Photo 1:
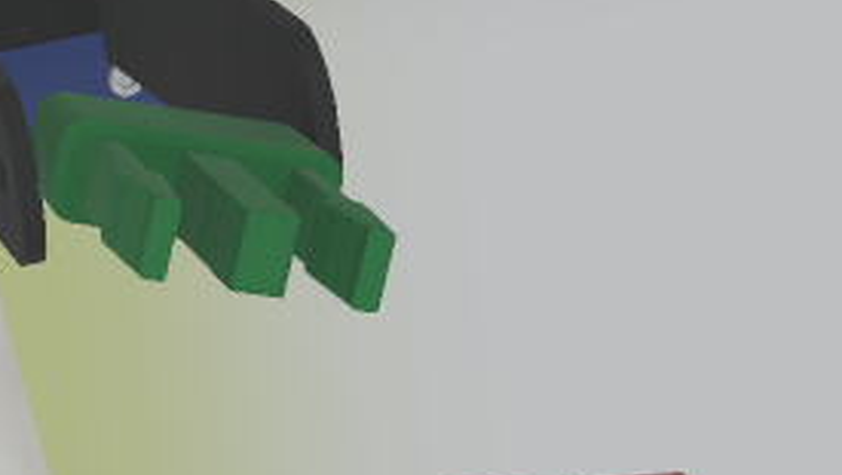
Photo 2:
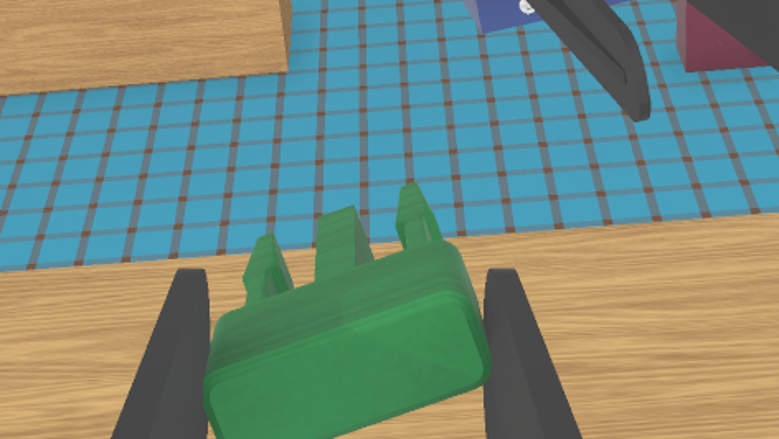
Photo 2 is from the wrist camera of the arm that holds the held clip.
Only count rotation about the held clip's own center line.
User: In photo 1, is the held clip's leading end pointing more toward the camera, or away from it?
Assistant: toward
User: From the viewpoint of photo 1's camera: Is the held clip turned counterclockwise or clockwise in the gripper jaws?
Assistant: clockwise
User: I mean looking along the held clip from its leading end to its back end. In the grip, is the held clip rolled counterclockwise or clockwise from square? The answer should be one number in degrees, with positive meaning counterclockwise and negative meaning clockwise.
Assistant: -20
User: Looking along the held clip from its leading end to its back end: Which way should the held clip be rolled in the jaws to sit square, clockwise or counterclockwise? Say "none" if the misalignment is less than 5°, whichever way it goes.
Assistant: counterclockwise
